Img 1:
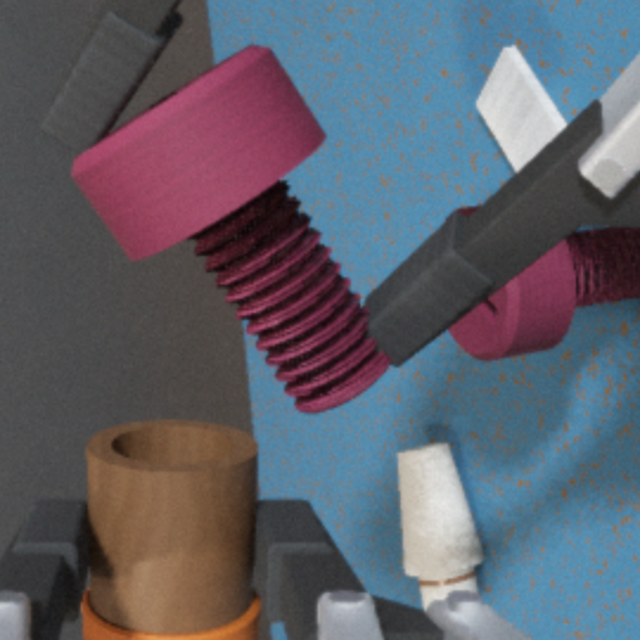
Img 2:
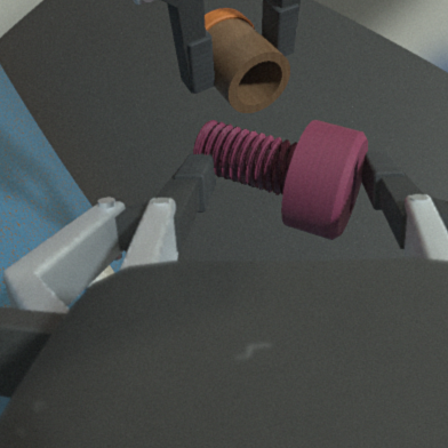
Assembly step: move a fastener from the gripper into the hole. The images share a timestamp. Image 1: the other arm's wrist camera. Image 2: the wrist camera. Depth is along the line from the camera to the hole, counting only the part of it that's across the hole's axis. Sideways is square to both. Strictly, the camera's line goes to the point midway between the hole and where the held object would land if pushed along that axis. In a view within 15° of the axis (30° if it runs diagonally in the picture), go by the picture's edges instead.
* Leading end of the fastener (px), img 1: [345, 382]
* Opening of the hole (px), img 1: [172, 444]
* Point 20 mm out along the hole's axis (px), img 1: [173, 324]
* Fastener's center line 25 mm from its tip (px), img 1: [269, 261]
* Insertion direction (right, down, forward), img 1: [-0.01, 0.92, 0.39]
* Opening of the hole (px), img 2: [260, 83]
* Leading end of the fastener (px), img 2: [205, 145]
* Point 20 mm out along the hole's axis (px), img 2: [289, 113]
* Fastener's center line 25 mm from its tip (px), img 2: [267, 163]
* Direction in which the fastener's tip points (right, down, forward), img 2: [-0.92, -0.26, 0.28]
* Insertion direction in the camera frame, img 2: [-0.56, -0.63, 0.54]
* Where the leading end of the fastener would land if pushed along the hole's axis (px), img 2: [194, 131]
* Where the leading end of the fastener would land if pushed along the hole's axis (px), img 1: [342, 429]
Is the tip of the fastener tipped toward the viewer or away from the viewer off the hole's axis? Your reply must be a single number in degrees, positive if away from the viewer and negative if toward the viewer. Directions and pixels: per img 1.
6
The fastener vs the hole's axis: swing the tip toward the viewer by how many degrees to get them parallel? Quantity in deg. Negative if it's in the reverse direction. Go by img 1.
6
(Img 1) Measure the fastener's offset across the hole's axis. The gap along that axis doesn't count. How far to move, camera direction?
12.2 mm toward the camera.
